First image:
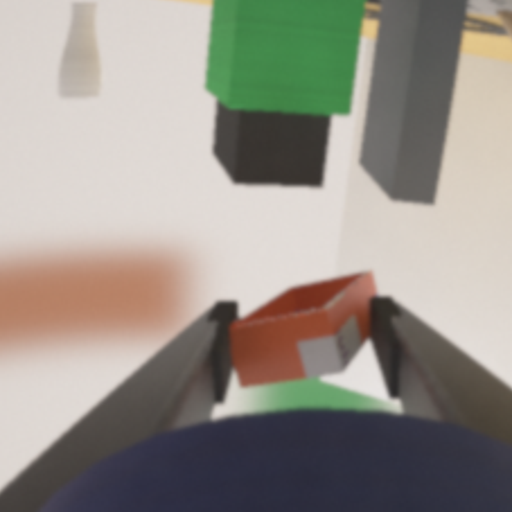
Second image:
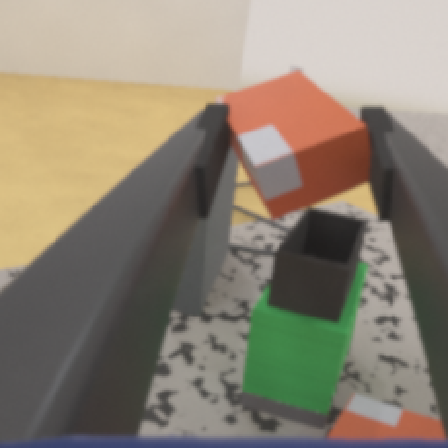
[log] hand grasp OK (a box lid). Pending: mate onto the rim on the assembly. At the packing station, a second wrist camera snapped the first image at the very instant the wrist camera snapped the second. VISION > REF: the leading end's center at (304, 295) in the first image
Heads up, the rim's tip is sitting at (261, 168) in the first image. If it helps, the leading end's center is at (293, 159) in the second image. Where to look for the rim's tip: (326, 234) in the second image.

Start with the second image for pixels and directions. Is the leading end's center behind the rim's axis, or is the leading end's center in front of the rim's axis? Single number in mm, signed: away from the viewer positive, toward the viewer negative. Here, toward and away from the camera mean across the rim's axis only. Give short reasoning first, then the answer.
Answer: The second image: leading end at (293, 159), rim at (326, 234)
The first image: leading end at (304, 295), rim at (261, 168)
Let g be the gap along the axis, d the offset away from the second image's camera, and s the offset to the right in the second image
s ≈ -13.9 mm
In the second image it looks 19.4 mm out along the axis: 0.92 g + 0.4 d + 0.02 s = 19.4
In the first image it looks 33.9 mm out along the axis: 0.98 g - 0.2 d + 0.01 s = 33.9
Solving: g = 30.5 mm, d = -20.9 mm
Final answer: -20.9

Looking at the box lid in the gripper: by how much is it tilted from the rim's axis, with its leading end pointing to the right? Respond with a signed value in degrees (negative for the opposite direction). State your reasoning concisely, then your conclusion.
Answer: Leading end at (293, 159)
10 mm back along its center line: (285, 129)
If it were straight, that would be at (298, 125)
The difference has a component of 11.7 px to the left
At about 3.57 px/mm, that's 11.7 / 3.57 = 3.3 mm
Its tail end leans asin(3.3 / 10) = 19° that way, so its leading end points to the right
Final answer: 19

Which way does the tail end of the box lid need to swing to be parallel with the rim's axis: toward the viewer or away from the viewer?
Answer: away

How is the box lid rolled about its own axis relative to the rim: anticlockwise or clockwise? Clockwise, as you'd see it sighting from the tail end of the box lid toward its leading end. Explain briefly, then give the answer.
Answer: Across its leading end, its midline runs from (247, 176) to (337, 142)
Matched to the rim, that would run from (248, 161) to (341, 156)
So it's rolled about 34° anticlockwise
Final answer: anticlockwise

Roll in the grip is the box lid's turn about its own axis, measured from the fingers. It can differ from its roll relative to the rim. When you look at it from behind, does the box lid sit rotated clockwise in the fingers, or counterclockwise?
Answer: counterclockwise

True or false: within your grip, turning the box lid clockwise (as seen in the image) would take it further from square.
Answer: False
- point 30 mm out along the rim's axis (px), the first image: (253, 264)
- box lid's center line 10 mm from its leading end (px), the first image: (313, 330)
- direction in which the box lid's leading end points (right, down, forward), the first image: [-0.25, -0.94, -0.23]
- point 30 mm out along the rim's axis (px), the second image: (341, 151)
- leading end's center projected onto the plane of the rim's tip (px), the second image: (279, 254)
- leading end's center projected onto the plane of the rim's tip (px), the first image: (317, 188)

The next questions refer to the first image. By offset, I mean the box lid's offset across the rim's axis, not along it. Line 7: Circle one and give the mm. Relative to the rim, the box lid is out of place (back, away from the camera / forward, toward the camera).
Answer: Forward, toward the camera, 19.5 mm

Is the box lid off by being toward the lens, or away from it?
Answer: Toward the lens, 19.5 mm.
